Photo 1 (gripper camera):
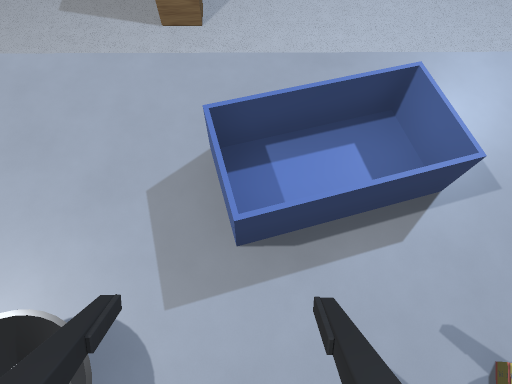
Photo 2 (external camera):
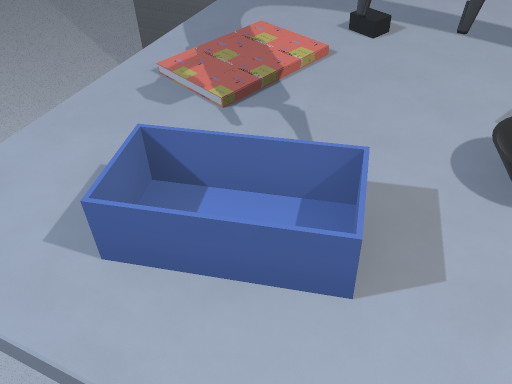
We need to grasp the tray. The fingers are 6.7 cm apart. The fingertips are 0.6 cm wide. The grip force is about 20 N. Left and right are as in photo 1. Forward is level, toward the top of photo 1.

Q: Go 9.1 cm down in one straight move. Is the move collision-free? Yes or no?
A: Yes
